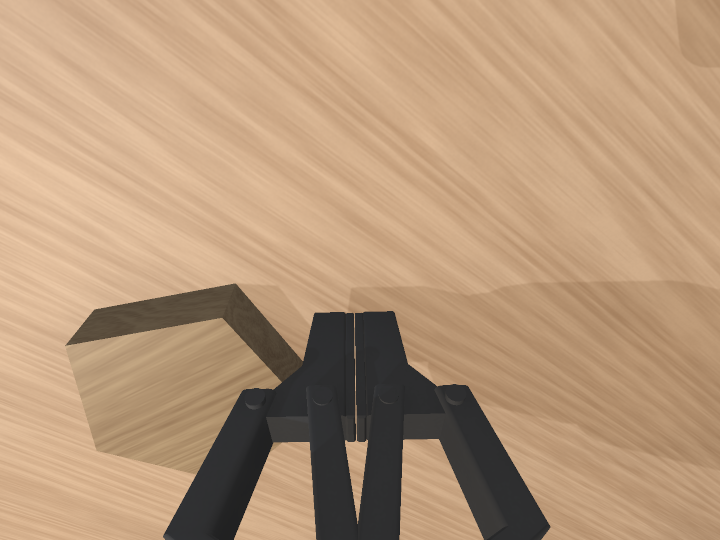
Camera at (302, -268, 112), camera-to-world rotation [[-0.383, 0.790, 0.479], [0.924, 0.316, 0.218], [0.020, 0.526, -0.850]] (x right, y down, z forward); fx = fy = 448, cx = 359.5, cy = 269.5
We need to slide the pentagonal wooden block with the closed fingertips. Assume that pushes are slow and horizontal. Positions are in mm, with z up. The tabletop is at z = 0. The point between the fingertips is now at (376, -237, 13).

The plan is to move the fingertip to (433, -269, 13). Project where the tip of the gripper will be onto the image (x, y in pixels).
(197, 424)

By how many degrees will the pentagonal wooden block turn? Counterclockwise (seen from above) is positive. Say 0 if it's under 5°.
-28

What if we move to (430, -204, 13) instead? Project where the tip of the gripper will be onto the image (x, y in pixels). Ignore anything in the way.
(383, 462)

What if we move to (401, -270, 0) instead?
(228, 328)

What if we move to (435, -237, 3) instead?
(293, 427)
